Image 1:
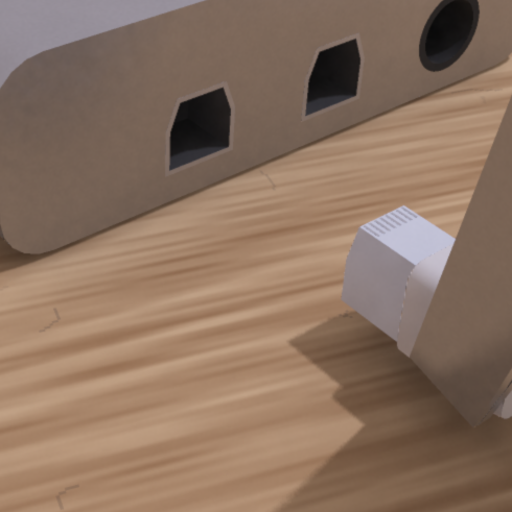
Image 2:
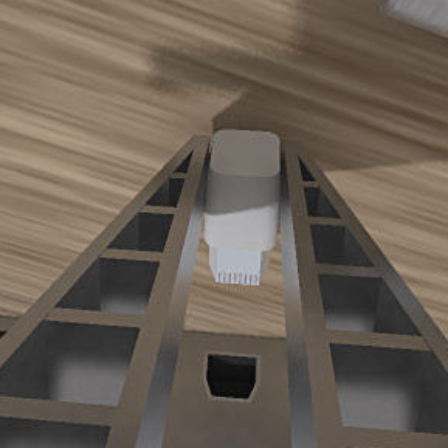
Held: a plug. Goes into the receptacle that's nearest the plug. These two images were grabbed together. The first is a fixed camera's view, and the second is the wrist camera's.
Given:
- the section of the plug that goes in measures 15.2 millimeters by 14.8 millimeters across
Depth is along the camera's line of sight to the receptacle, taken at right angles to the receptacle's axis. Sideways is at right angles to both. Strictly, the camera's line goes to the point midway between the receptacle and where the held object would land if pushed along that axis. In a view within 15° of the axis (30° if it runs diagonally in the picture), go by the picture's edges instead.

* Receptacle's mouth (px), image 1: [200, 127]
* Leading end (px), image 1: [376, 249]
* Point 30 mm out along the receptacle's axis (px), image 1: [301, 197]
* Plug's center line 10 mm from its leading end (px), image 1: [418, 279]
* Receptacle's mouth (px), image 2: [231, 376]
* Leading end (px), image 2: [238, 263]
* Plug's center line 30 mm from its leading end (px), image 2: [244, 172]
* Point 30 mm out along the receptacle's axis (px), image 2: [235, 312]
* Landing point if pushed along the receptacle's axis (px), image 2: [231, 376]
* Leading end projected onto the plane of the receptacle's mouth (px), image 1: [200, 127]

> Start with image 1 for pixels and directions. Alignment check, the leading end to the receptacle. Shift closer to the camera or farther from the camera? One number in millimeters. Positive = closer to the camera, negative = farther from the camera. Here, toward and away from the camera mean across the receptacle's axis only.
0
